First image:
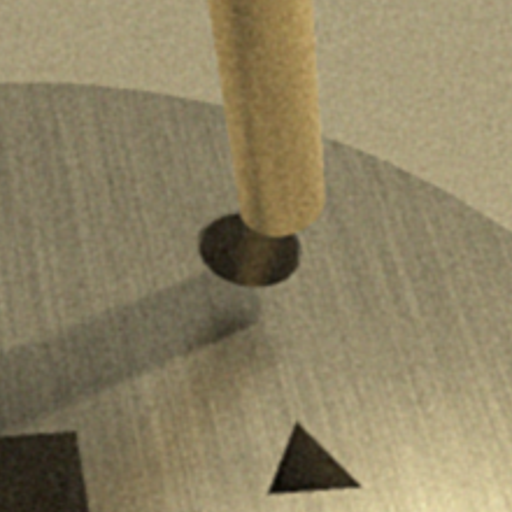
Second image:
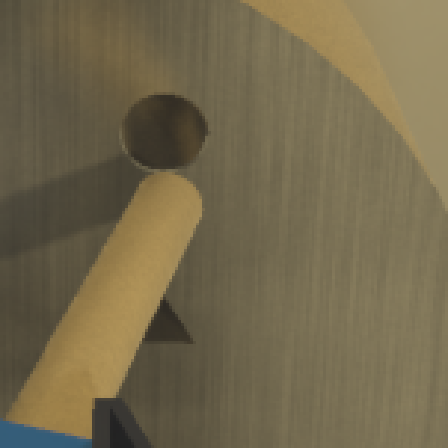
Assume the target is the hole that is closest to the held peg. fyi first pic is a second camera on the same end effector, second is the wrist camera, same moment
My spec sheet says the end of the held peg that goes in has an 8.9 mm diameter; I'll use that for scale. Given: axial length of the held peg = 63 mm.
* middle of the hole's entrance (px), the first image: [249, 247]
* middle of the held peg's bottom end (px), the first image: [281, 201]
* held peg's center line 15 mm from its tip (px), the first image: [269, 91]
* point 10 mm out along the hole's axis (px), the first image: [267, 179]
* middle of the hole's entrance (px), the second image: [163, 133]
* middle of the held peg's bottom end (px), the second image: [169, 203]
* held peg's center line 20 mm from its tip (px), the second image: [124, 287]
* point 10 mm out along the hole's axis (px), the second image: [166, 168]
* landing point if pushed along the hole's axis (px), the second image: [165, 163]
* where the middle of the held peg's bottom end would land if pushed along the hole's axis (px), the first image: [260, 276]
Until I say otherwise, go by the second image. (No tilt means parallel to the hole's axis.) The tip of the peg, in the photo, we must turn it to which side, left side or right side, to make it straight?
left
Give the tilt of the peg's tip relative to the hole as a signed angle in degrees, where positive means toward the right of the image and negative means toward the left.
+18°
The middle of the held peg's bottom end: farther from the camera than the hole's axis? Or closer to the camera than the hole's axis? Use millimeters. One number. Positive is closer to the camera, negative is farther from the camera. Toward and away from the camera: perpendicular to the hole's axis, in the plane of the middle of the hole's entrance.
-4.4
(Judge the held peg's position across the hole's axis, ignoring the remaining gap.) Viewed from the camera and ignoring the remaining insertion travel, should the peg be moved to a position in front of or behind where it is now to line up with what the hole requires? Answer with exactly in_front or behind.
in_front
